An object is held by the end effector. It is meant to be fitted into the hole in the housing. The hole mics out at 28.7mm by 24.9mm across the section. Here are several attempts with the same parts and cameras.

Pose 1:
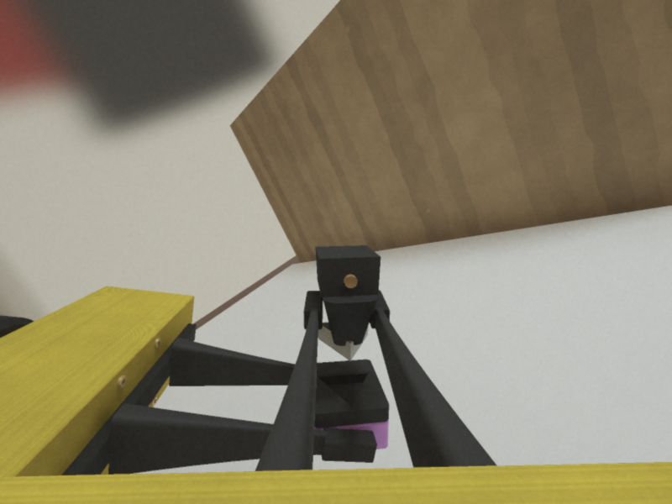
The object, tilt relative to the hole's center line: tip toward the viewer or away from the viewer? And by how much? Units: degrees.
0.0°
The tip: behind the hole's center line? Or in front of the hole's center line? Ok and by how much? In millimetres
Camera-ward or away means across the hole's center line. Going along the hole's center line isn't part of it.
0.0 mm
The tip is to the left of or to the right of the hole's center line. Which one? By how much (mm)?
0.0 mm

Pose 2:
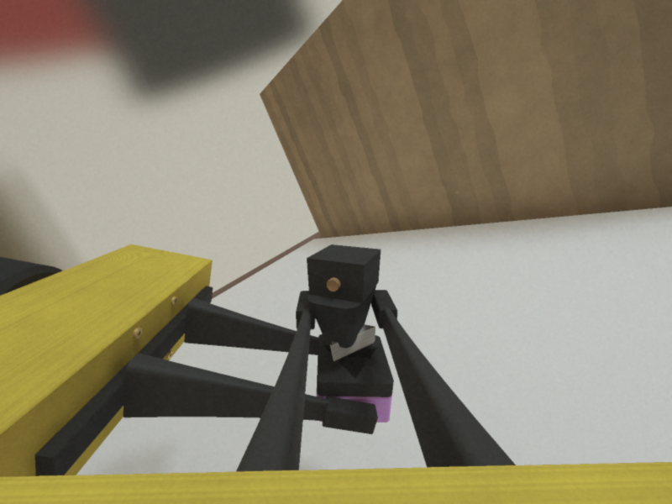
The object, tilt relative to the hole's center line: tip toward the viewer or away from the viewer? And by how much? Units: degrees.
0.8° toward
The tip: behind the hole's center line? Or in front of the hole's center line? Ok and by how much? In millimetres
1.3 mm in front
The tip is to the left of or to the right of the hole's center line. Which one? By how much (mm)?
4.1 mm left

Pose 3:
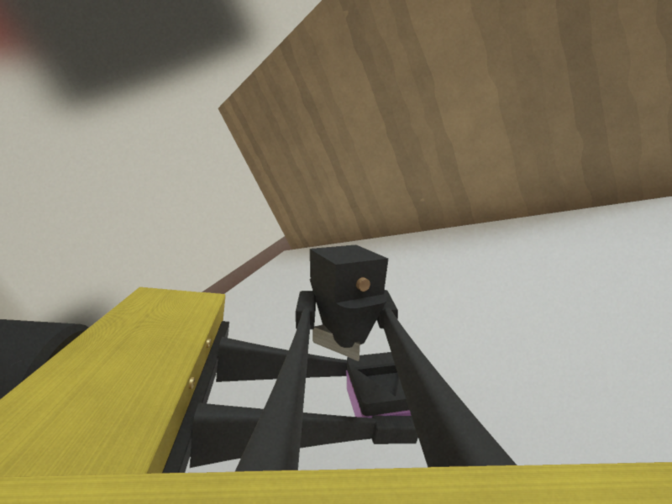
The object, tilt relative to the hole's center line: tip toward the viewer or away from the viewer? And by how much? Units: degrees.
0.5° toward
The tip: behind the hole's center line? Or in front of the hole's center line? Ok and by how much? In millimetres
16.3 mm in front
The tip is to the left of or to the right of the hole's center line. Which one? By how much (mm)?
23.4 mm left

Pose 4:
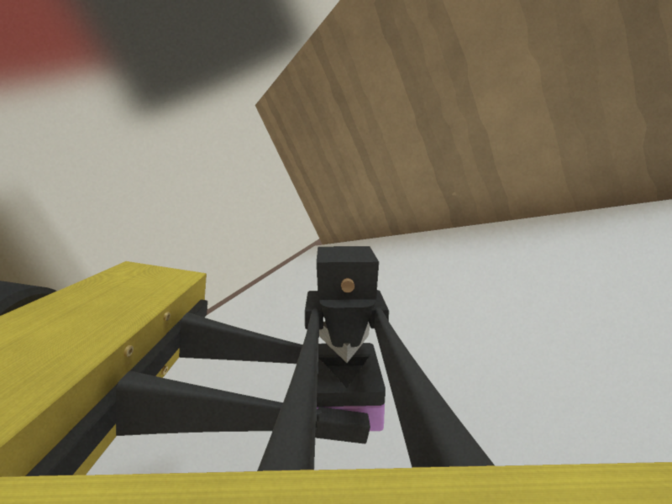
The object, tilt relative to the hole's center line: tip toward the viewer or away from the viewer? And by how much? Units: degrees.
0.0°
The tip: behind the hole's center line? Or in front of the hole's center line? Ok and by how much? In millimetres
0.0 mm
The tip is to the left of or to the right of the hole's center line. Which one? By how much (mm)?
0.0 mm

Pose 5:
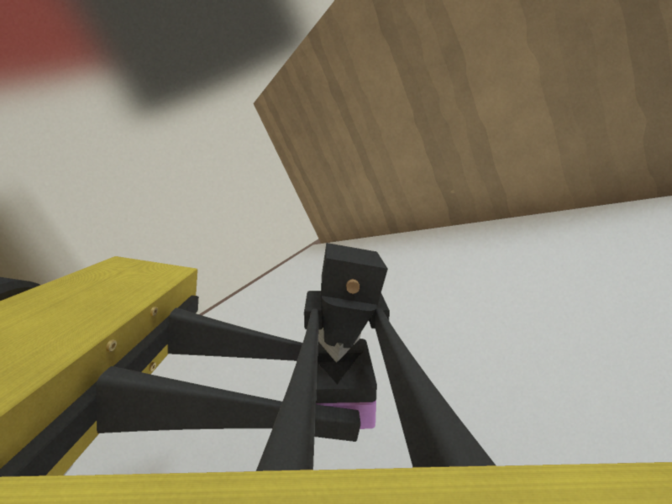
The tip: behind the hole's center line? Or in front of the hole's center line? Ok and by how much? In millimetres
3.3 mm behind
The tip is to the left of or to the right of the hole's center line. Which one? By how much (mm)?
0.3 mm left

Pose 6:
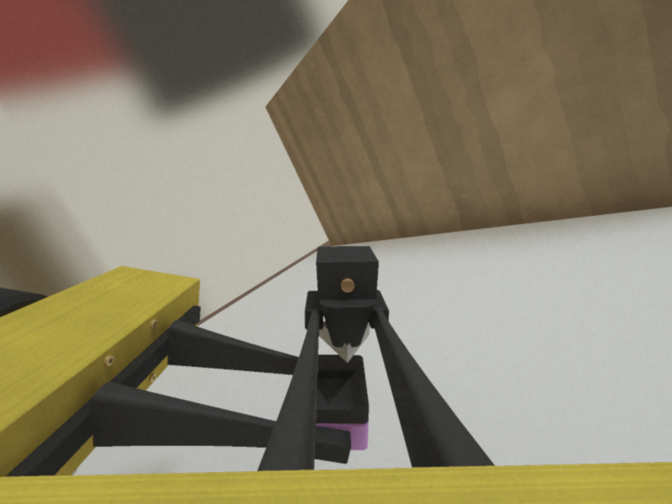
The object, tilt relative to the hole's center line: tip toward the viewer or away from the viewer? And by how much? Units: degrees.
0.0°
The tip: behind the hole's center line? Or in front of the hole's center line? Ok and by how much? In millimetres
6.3 mm behind
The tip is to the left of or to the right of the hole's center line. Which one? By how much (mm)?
7.9 mm right

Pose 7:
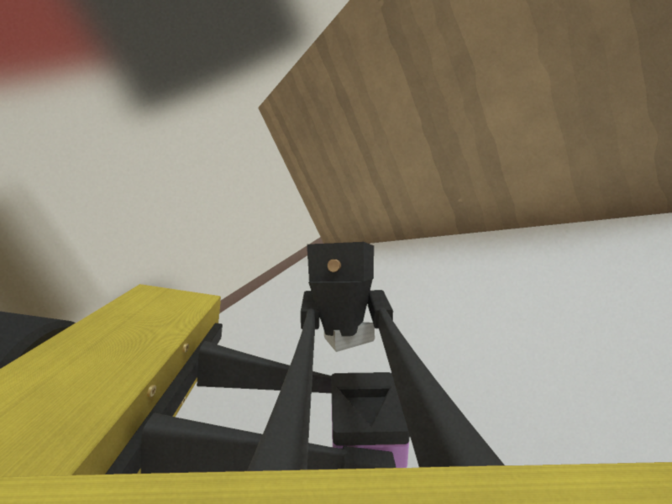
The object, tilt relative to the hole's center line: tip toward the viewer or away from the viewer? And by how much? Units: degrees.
18.0° toward
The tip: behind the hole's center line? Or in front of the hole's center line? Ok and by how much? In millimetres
1.2 mm in front
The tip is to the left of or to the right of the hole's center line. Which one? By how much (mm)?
11.8 mm left
